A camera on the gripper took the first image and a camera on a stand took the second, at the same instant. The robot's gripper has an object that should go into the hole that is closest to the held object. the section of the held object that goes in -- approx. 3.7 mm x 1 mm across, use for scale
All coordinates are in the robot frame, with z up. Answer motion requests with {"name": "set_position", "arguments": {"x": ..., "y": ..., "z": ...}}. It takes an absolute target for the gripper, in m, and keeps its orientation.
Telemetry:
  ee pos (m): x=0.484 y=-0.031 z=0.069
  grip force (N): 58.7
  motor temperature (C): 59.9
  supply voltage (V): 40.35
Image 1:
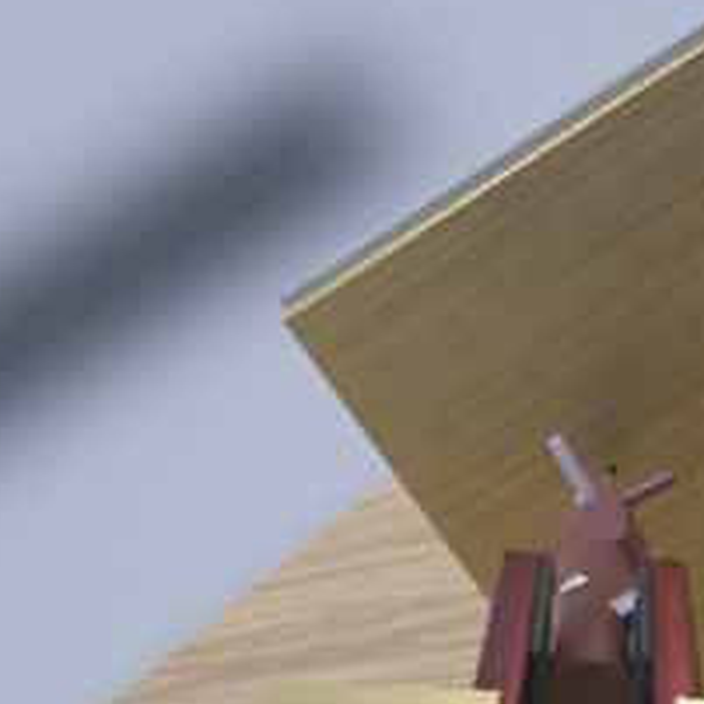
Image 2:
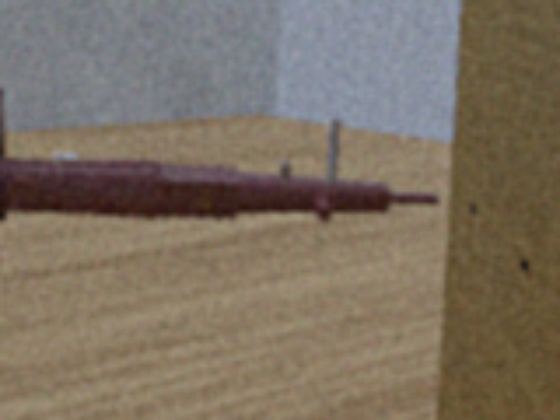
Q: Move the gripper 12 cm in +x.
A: {"name": "set_position", "arguments": {"x": 0.604, "y": -0.031, "z": 0.069}}
